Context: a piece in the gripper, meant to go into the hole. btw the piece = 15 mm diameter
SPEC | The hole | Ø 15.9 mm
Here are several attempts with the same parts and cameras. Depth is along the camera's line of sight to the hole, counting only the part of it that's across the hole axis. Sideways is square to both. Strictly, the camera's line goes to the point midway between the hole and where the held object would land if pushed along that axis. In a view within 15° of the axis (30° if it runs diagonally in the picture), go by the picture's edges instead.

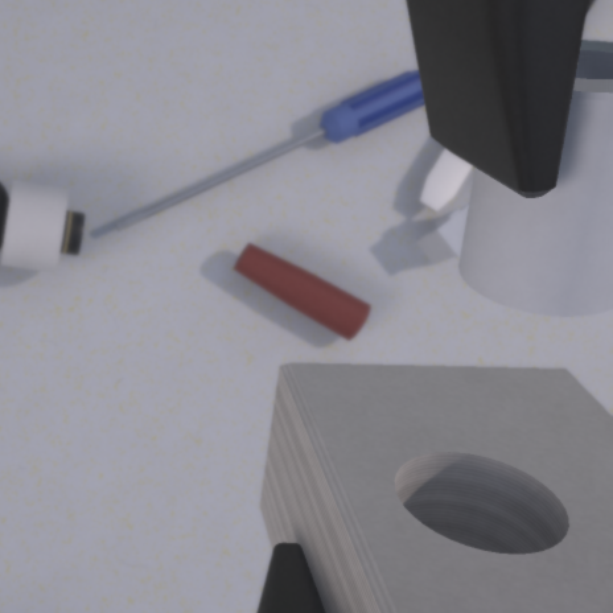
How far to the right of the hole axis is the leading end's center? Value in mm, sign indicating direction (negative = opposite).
+0.1
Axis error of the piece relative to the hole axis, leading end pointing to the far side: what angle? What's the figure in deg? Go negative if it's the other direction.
+8
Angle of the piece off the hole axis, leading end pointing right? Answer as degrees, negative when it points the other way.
+2
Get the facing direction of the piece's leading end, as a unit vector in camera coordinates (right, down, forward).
[0.07, 0.84, 0.54]

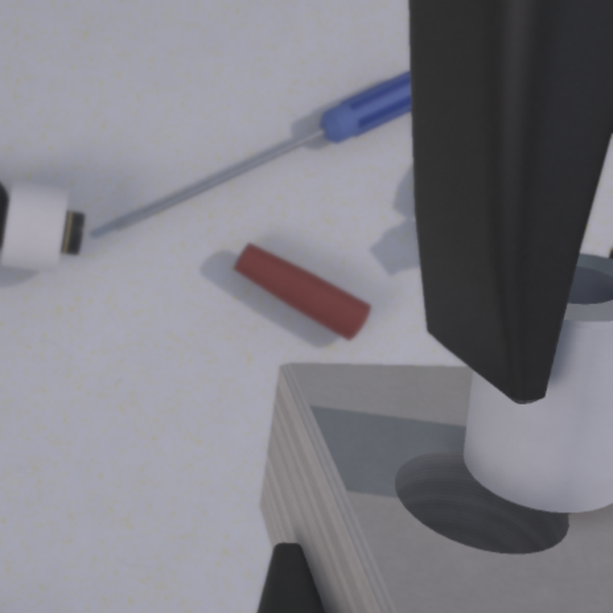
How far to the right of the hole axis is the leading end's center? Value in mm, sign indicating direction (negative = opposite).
+4.5
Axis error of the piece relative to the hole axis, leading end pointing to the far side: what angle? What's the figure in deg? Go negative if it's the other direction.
+6
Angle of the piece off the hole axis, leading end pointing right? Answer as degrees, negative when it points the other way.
+5
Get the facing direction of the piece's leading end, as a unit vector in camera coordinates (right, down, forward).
[0.10, 0.88, 0.47]

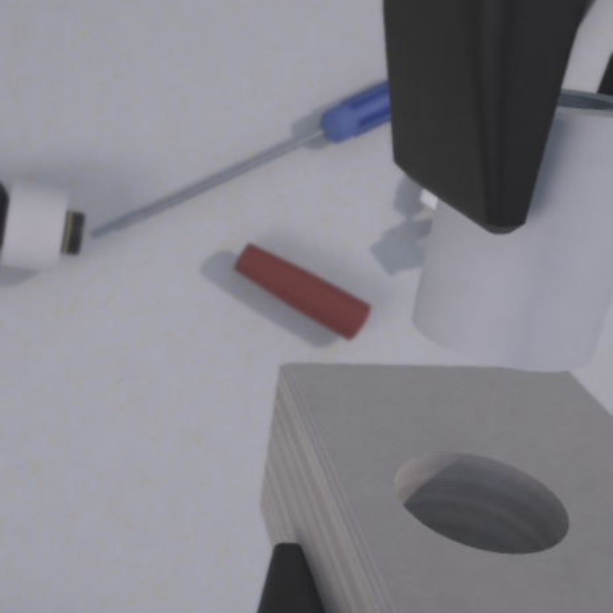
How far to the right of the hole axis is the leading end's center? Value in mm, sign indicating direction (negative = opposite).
-1.9
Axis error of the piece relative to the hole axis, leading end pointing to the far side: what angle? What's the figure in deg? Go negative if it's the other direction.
-3
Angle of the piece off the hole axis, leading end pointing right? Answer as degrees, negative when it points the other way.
0
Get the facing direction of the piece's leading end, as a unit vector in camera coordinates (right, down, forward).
[-0.06, 0.92, 0.40]

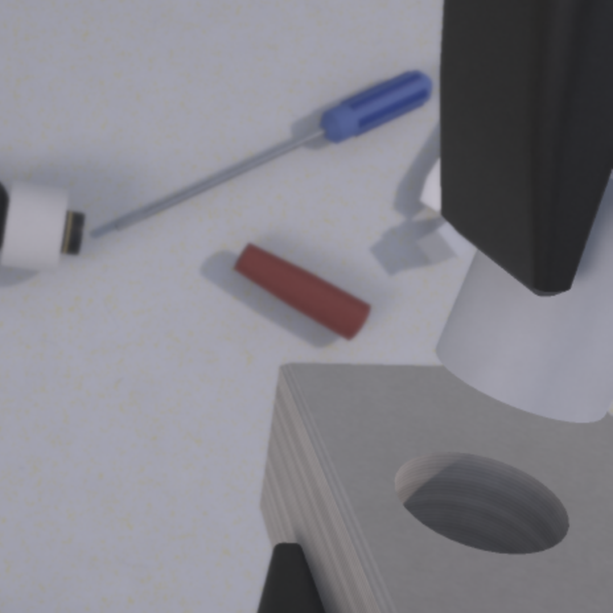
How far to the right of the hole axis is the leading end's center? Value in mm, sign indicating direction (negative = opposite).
+0.4
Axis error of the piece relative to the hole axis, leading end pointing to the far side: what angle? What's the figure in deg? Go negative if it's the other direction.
-7
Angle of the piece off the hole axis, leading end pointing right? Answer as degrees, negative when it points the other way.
-8
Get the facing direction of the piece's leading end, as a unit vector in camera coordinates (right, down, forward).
[-0.22, 0.89, 0.39]

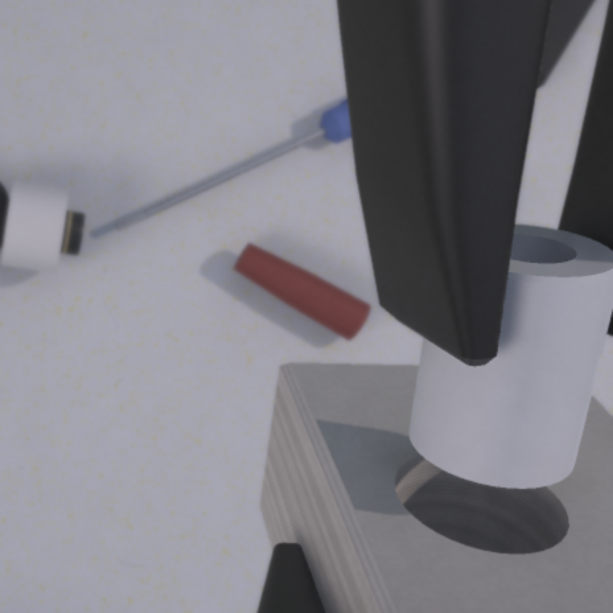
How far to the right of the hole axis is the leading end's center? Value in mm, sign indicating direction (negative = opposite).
-0.4
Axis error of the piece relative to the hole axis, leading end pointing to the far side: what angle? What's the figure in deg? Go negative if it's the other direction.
-1
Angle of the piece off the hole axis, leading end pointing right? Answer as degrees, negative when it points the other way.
+3
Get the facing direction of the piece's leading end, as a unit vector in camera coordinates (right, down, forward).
[0.01, 0.91, 0.41]

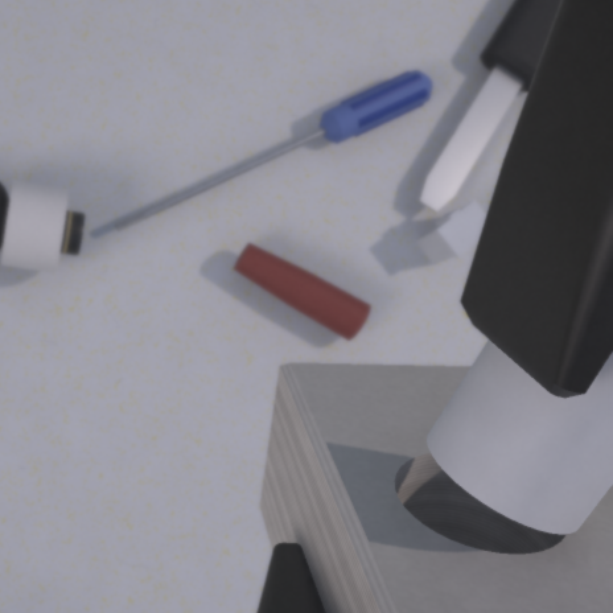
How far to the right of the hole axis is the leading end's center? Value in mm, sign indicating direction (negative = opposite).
+1.4
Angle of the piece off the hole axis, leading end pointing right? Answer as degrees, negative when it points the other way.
-16
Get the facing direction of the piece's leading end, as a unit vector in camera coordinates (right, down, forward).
[-0.34, 0.84, 0.42]

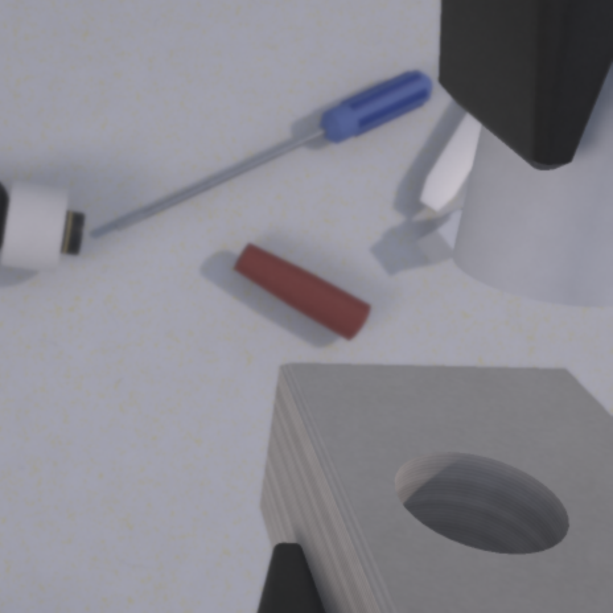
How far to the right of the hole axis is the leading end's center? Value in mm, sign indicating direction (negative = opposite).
+0.2
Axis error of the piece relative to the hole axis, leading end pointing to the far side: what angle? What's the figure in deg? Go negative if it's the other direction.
0
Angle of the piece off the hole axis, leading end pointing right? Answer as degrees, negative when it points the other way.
0
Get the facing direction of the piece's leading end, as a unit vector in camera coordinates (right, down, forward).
[-0.03, 0.90, 0.44]

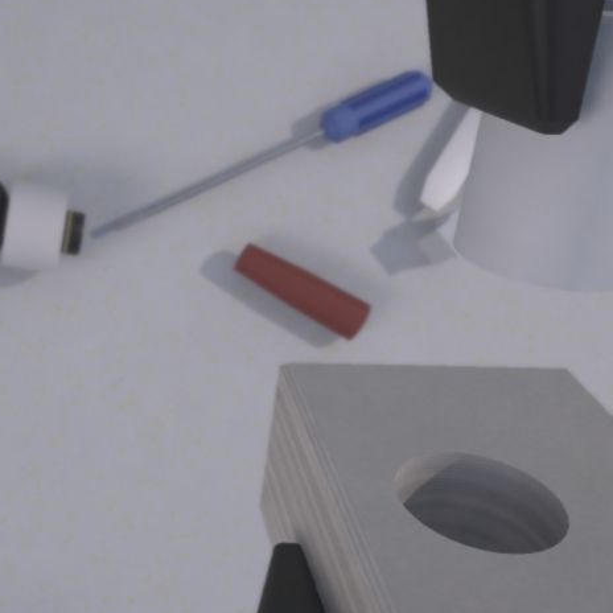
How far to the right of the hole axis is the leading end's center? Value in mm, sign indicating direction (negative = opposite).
0.0
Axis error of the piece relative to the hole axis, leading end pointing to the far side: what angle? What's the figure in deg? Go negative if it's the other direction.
0
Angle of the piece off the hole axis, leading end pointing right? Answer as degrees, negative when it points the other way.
0
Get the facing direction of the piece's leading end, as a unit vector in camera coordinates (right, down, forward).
[-0.03, 0.90, 0.44]
